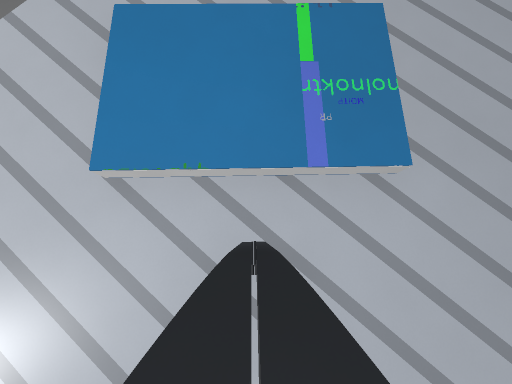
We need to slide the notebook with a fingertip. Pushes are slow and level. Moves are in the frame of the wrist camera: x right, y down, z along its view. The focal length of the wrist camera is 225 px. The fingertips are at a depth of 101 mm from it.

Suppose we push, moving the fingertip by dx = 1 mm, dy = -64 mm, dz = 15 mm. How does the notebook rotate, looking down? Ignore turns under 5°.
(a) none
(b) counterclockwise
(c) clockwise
a

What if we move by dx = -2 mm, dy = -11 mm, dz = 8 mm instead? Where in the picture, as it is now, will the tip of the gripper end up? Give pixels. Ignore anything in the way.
[249, 219]

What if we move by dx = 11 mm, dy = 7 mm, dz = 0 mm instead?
[278, 261]
